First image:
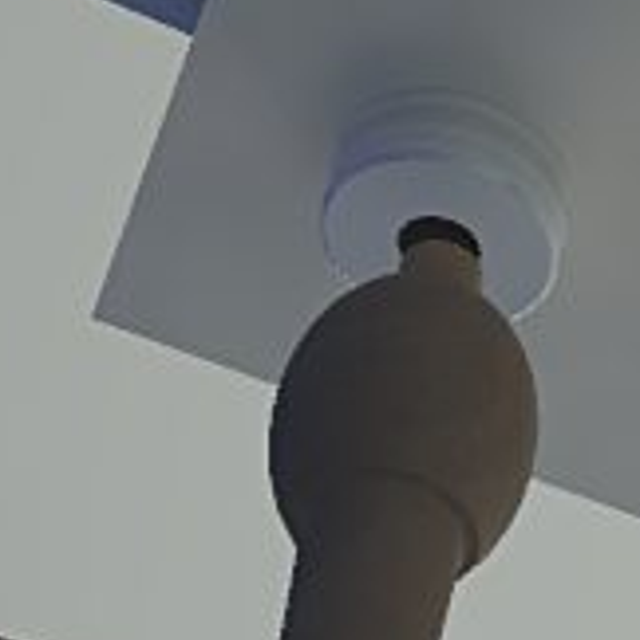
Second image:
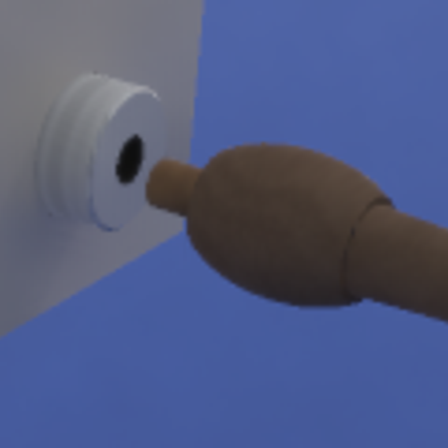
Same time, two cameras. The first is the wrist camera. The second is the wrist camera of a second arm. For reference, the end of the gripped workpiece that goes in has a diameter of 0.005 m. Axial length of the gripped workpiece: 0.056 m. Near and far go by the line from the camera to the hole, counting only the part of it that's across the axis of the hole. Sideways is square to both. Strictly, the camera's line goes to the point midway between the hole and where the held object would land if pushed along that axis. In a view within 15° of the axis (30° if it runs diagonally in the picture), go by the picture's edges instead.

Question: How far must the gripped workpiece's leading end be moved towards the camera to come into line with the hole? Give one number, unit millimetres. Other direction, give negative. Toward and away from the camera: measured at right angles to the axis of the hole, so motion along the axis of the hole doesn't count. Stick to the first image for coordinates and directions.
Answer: -3.1
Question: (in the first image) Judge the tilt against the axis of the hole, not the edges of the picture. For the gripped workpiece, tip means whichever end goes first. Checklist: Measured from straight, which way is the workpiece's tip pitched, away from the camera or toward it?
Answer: The tip is pitched 3° away from the camera.
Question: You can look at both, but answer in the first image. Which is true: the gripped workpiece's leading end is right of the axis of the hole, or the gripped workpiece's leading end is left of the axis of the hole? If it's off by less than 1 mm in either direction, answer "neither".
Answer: neither
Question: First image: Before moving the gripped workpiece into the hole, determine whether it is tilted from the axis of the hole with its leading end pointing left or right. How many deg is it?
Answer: 0°
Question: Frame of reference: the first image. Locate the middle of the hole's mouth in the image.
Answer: [439, 247]
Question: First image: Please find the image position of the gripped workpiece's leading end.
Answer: [442, 271]
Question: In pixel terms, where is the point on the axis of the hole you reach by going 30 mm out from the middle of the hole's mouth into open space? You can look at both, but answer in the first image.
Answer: [354, 604]
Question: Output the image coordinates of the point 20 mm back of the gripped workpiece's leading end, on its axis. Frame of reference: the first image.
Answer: [392, 496]
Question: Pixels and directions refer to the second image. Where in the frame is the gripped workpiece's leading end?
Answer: [159, 182]
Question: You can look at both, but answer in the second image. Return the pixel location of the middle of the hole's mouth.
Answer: [130, 160]
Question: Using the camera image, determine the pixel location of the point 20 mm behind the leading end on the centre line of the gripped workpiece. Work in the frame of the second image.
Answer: [340, 241]
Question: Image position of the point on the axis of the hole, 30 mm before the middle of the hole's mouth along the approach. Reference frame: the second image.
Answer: [408, 239]
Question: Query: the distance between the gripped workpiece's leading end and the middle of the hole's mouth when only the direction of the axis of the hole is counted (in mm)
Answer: 5.3
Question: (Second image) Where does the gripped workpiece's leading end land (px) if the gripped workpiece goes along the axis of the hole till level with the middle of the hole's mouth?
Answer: [113, 168]
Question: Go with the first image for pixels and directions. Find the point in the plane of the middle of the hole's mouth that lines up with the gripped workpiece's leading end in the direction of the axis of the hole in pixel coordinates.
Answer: [455, 215]
